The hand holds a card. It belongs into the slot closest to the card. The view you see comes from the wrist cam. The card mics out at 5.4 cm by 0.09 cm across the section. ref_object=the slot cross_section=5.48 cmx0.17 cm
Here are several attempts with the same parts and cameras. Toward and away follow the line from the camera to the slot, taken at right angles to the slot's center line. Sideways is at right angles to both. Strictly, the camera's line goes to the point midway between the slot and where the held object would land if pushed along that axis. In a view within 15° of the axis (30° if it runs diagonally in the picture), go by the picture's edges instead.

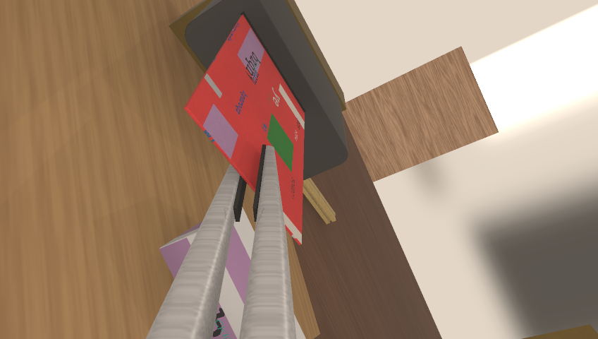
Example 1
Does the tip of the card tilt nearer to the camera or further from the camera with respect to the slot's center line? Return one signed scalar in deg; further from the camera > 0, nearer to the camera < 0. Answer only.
0
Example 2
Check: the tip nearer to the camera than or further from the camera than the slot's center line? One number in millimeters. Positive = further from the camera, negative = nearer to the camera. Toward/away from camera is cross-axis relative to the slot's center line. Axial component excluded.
0.2
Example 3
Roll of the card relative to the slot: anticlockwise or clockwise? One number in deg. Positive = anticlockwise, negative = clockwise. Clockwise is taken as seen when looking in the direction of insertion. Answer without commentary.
0
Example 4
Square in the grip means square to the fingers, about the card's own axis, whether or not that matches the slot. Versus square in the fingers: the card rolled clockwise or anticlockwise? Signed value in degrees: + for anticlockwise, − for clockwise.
30
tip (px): (275, 68)

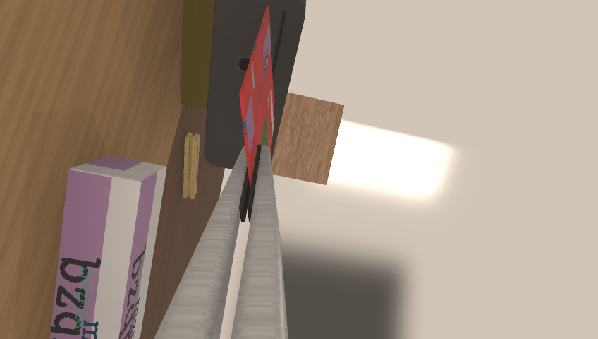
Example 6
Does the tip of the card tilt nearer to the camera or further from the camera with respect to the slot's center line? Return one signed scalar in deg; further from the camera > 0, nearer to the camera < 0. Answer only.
2
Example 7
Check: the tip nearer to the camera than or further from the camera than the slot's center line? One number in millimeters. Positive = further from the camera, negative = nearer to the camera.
-3.0
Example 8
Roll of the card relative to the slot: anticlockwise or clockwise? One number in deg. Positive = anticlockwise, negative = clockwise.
13
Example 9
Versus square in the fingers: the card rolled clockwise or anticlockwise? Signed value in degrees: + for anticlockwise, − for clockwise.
0
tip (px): (271, 67)

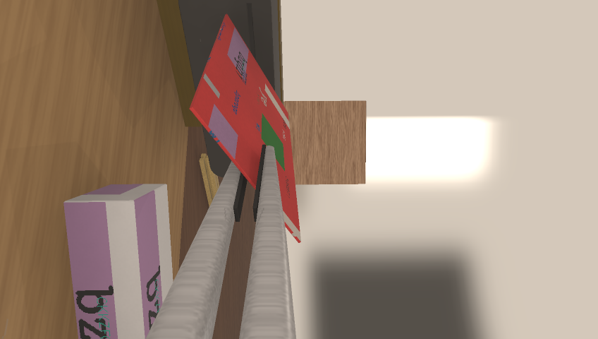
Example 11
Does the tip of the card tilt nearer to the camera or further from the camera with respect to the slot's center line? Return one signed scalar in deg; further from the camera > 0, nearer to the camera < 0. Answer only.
1
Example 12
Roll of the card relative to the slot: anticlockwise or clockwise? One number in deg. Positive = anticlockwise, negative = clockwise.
28
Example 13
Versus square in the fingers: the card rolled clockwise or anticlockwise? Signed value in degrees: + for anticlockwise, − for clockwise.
28
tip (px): (259, 68)

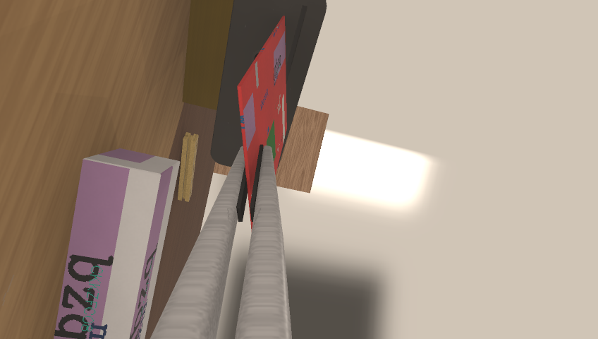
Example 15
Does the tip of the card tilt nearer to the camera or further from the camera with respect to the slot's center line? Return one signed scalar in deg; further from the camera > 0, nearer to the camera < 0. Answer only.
3
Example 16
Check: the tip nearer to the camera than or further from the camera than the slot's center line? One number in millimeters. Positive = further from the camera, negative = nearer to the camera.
4.3
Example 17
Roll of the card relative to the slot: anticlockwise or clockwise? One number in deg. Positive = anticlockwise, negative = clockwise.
16
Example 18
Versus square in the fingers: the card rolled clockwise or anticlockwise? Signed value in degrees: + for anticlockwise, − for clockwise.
0
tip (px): (285, 77)

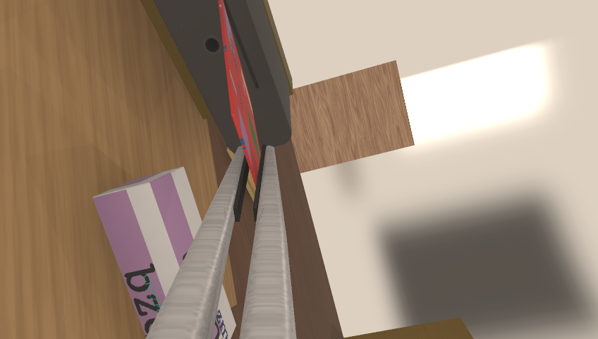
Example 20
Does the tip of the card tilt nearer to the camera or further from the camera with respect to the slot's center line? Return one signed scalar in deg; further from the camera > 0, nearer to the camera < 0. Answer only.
-3
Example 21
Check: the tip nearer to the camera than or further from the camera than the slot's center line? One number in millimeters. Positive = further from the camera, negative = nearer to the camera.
0.1
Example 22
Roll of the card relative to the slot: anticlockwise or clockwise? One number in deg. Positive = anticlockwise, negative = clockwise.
-7
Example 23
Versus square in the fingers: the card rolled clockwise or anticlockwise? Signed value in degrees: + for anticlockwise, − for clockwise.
7
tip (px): (235, 48)
